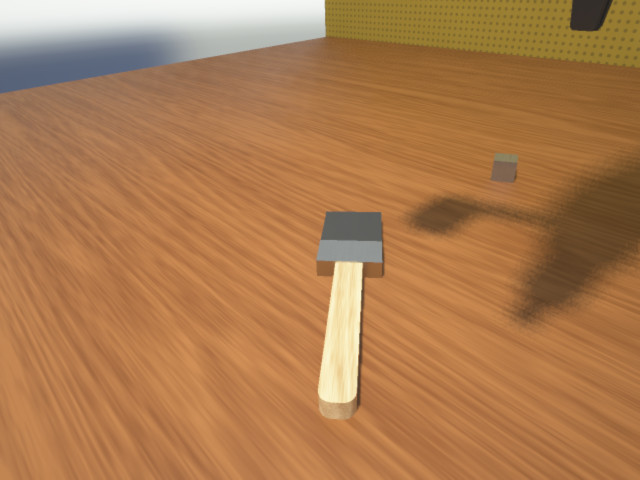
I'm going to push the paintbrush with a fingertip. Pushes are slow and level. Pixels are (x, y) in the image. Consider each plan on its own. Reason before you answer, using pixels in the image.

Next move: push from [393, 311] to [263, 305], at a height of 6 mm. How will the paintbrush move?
Center of mass: [348, 271]
Looking along the push, its line passes 38 mm left of the center of mass.
Pushing on the left turns it clockwise.
Answer: It slides, and turns clockwise by about 40° (seen from above).

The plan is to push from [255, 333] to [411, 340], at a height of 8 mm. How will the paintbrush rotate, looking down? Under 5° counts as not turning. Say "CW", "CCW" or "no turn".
Center of mass: [348, 271]
Looking along the push, its line passes 63 mm right of the center of mass.
Pushing on the right turns it counterclockwise.
Answer: CCW

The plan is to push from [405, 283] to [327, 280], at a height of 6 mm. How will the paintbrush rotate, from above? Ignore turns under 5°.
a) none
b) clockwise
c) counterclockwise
Center of mass: [348, 271]
Looking along the push, its line passes 11 mm left of the center of mass.
Pushing on the left turns it clockwise.
Answer: b

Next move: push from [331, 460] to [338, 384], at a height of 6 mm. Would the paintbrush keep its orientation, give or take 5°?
Center of mass: [348, 271]
The line of the push goes through the center of mass.
That leaves almost no lever to turn it.
Answer: Yes

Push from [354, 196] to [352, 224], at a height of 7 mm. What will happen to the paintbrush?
Center of mass: [348, 271]
Looking along the push, its line passes 1 mm right of the center of mass.
That leaves almost no lever to turn it.
Answer: It slides along with almost no turn.
